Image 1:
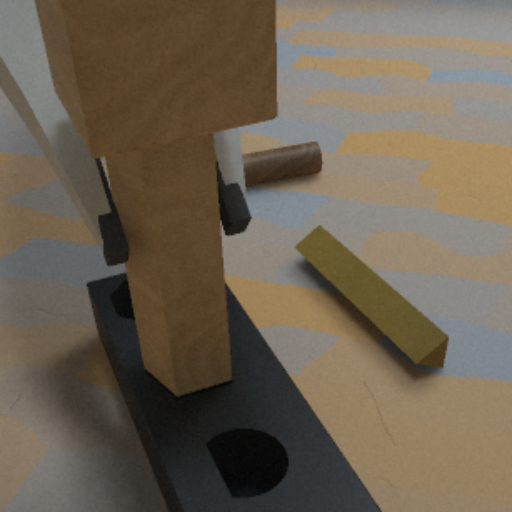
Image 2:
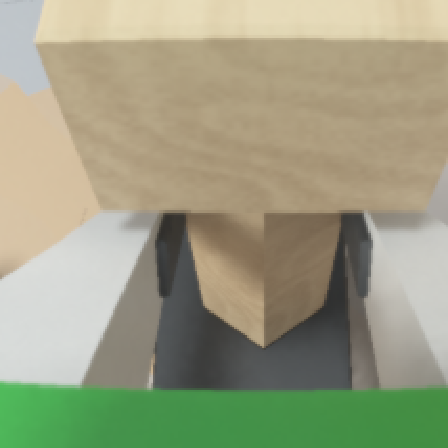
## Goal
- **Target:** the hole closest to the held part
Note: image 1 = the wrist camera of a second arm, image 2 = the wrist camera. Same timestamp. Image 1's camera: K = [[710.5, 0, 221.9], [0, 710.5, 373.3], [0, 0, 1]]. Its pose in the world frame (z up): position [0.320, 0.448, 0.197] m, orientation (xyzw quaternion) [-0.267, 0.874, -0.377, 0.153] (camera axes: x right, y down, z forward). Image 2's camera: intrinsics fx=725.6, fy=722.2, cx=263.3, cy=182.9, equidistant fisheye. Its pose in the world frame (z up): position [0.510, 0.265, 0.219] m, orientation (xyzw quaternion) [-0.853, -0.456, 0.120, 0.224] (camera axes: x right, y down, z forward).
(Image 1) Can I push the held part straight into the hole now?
Yes. It's lined up and straight, so guide it straight in.
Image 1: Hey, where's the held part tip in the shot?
[192, 363]
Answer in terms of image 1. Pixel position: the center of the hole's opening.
[192, 367]
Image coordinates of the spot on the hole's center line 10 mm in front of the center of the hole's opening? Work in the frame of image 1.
[189, 345]
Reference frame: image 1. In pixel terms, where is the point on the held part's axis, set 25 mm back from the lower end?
[185, 307]
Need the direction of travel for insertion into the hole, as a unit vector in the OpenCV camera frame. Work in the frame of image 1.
[0.07, 0.74, 0.67]
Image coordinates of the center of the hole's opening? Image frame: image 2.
[263, 291]
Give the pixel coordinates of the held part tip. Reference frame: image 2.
[263, 288]
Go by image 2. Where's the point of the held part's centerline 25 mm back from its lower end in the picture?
[263, 252]
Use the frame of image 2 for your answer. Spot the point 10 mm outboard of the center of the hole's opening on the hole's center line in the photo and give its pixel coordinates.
[263, 277]
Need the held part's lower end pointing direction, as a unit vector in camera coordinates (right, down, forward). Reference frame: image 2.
[0.00, 0.49, 0.87]
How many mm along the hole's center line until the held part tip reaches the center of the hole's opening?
1.7 mm
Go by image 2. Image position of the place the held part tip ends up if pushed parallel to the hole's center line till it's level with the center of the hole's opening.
[263, 290]
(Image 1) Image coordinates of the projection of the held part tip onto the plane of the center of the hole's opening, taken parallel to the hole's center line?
[192, 367]
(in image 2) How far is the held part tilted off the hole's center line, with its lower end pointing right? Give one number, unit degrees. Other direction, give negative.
0
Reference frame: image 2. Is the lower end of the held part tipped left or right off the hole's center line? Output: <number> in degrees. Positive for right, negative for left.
0
